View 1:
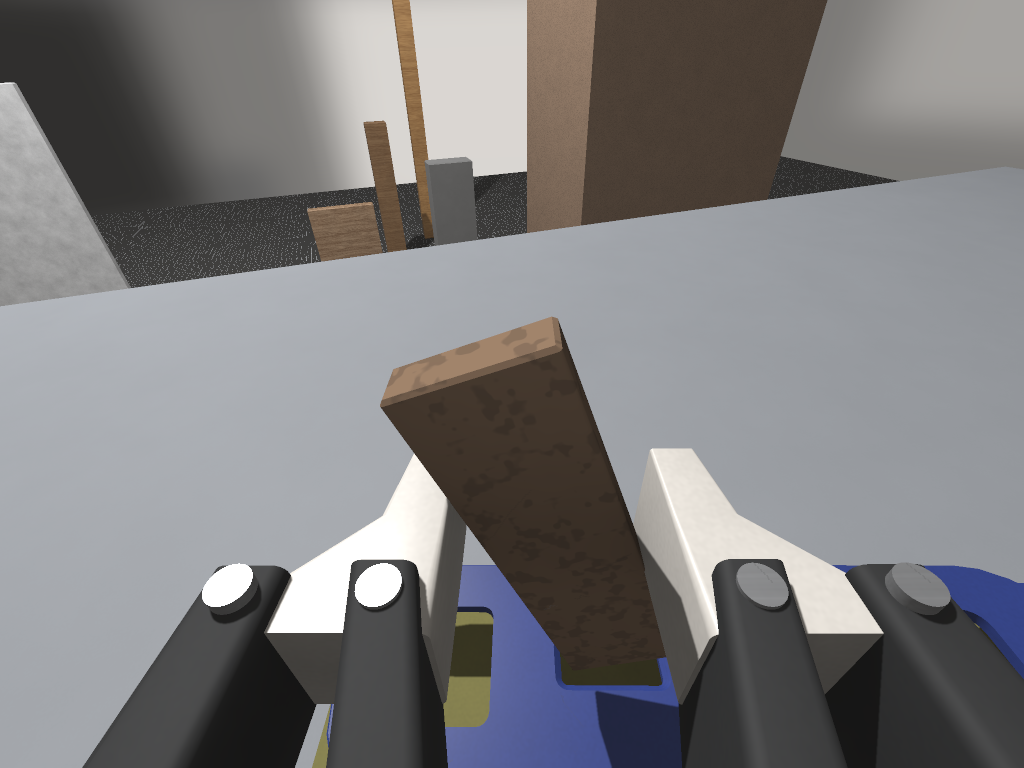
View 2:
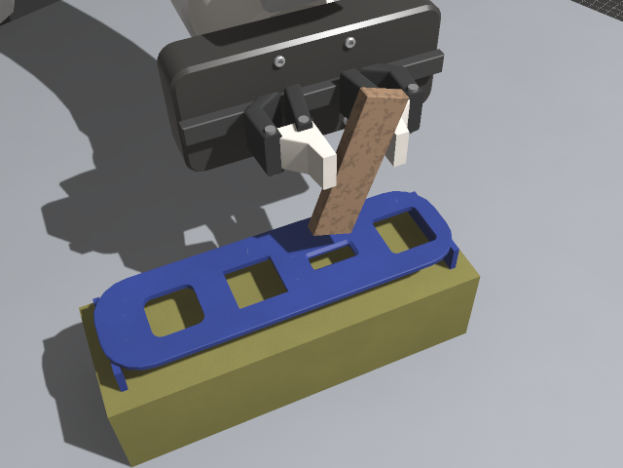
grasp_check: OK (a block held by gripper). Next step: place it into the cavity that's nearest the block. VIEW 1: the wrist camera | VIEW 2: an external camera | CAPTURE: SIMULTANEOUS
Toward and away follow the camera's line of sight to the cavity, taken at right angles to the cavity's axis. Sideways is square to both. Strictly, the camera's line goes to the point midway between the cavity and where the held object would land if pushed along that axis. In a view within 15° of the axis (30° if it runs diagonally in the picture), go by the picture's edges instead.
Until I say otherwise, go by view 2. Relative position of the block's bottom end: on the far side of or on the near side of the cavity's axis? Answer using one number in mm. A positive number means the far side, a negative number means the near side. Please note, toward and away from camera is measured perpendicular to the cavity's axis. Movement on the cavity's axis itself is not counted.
2.5

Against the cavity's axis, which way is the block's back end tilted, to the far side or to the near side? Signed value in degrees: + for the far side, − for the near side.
9

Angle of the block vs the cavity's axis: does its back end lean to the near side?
no

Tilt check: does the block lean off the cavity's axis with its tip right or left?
left

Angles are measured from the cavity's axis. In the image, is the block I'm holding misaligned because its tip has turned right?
No

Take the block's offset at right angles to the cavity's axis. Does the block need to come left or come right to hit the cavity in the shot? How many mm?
Right, 1.2 mm

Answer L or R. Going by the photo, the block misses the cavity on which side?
L
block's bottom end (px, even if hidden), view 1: (620, 645)
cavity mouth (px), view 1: (610, 661)
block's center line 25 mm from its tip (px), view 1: (587, 583)
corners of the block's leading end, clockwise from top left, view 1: (572, 638), (666, 623), (674, 654), (575, 668)
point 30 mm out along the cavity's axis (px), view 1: (628, 589)
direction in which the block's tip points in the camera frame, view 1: [0.36, 0.75, 0.56]
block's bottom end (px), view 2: (329, 230)
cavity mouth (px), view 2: (331, 254)
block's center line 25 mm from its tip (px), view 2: (346, 187)
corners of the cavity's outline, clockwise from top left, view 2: (306, 255), (348, 241), (356, 253), (314, 268)
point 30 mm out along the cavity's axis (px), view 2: (332, 210)
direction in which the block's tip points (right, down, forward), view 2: [-0.29, 0.75, 0.60]
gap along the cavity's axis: 14.1 mm
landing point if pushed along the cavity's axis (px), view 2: (329, 250)
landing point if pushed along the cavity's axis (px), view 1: (612, 675)

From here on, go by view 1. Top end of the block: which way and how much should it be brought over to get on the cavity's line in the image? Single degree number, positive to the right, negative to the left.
18°

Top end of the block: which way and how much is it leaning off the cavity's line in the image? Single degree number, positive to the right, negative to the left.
-18°

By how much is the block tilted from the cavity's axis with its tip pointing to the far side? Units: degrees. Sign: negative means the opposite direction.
9

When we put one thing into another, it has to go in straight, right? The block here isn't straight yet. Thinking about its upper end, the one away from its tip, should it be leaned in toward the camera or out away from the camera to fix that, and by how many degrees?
Out away from the camera, 9 degrees.
